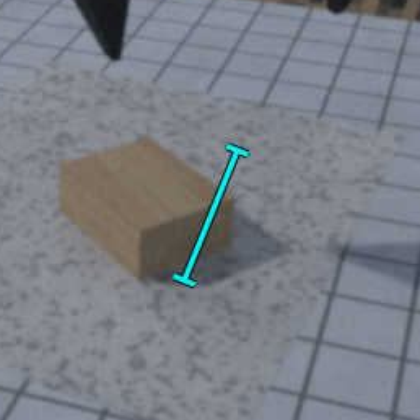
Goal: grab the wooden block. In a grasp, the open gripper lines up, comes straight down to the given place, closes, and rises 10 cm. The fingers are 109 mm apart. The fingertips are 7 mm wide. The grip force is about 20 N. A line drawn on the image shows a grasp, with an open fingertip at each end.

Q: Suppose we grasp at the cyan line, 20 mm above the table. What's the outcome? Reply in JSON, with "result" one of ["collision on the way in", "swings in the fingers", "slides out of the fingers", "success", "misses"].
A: {"result": "slides out of the fingers"}
